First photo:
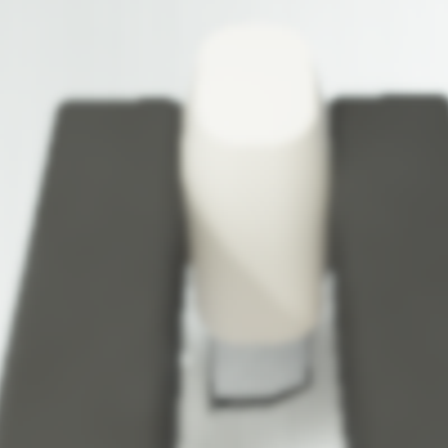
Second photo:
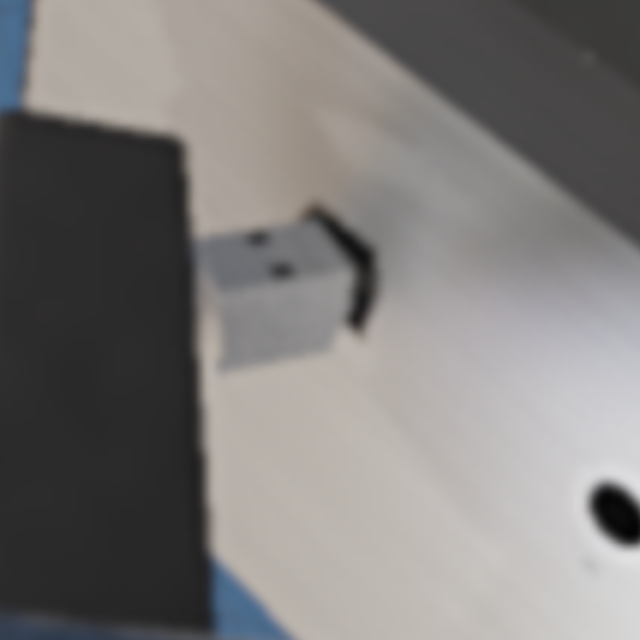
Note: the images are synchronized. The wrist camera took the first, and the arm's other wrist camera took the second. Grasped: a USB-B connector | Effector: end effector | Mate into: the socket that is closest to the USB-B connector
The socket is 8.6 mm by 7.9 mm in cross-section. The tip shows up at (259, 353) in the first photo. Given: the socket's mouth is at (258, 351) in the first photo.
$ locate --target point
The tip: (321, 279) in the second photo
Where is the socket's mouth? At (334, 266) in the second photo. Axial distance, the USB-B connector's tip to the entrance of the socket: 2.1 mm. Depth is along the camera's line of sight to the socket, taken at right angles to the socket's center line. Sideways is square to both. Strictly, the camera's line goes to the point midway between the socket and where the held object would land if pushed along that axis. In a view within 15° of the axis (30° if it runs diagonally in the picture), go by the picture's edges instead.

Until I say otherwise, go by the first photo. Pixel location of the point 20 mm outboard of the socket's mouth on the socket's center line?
(224, 270)

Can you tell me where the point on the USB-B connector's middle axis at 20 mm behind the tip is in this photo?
(257, 209)

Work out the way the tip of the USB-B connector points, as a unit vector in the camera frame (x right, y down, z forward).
[-0.01, 0.72, 0.69]

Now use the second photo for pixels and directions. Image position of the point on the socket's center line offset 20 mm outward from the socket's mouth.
(120, 375)

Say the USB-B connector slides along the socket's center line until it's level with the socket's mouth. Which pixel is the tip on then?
(342, 269)

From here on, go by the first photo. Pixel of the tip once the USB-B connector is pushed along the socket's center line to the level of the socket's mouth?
(262, 360)

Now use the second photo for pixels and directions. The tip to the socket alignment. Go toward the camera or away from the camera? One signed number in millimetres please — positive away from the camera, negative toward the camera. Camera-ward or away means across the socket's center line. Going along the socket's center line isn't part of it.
0.7

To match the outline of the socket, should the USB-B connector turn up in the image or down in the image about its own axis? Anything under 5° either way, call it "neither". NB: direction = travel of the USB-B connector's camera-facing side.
neither

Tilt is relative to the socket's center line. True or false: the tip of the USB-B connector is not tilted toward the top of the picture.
True

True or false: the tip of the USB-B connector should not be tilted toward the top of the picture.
False

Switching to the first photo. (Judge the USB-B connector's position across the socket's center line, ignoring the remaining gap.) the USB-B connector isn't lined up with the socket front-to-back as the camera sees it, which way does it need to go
back, away from the camera

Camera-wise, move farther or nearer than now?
Farther
